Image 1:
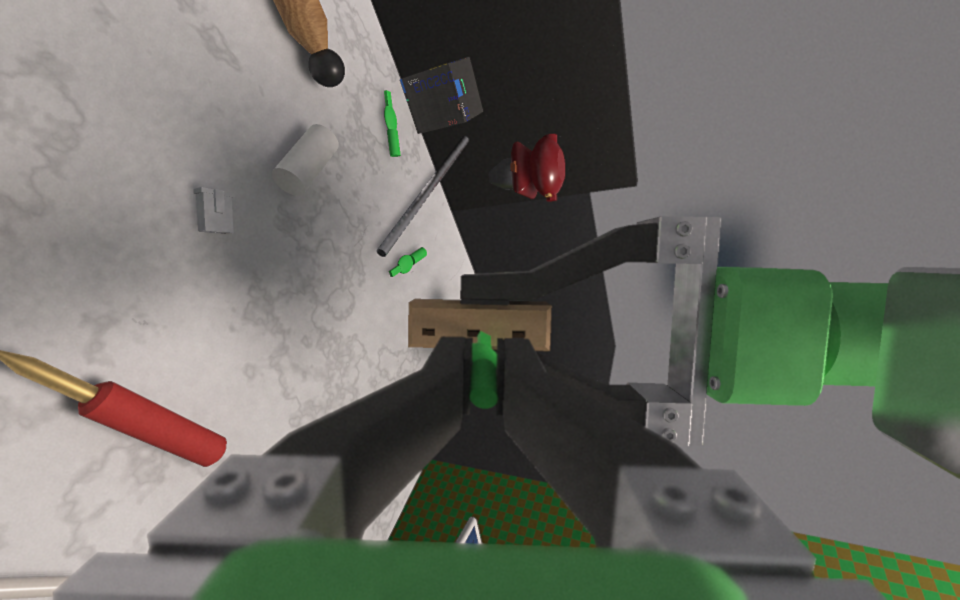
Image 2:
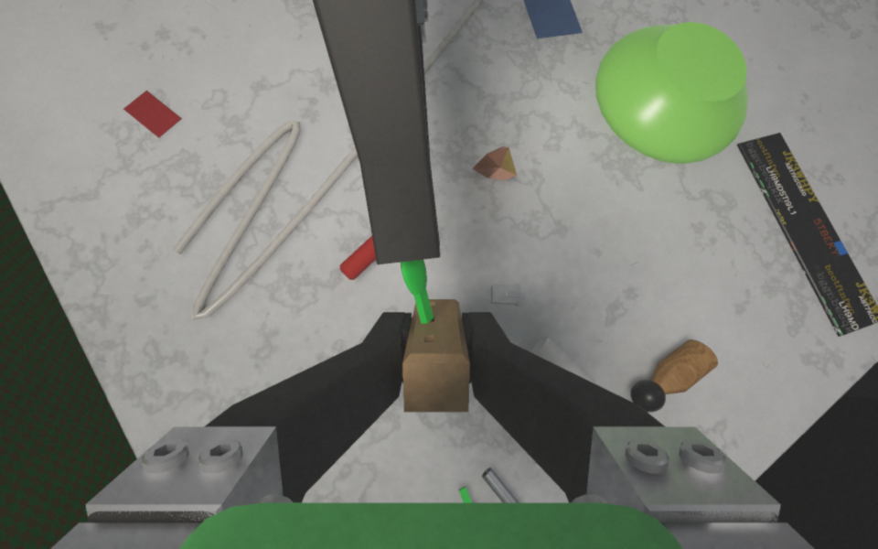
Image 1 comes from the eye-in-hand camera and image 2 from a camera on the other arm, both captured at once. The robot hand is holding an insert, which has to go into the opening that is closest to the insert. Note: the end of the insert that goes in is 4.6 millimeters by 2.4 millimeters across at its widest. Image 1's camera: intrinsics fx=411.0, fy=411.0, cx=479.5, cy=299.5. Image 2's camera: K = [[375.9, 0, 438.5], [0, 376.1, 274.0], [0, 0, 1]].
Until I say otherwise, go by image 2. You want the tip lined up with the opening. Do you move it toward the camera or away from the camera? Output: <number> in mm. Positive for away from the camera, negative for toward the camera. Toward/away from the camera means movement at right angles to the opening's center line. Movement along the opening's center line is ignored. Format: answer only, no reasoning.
+4.2
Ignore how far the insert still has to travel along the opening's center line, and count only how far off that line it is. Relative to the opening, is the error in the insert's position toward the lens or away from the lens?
Toward the lens
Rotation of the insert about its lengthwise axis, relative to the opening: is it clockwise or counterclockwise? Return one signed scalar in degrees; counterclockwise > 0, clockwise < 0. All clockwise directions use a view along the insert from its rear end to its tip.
-27
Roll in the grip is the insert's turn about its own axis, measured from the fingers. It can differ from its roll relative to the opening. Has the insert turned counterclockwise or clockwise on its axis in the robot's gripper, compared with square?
Clockwise
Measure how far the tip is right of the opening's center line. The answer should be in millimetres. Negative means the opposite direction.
-0.9
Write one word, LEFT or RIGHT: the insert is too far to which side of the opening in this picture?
LEFT
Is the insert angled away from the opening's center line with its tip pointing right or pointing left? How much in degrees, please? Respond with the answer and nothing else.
Right, 14 deg
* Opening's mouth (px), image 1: (473, 333)
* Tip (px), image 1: (484, 335)
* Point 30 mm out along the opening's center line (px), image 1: (470, 350)
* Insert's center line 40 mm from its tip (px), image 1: (483, 392)
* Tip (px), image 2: (427, 320)
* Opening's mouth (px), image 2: (430, 318)
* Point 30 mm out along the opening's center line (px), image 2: (429, 231)
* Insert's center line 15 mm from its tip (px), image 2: (416, 278)
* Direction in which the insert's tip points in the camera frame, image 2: [0.23, 0.95, 0.22]
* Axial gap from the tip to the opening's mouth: 0.8 mm
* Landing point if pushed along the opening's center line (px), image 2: (427, 323)
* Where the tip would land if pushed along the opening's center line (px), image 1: (484, 335)
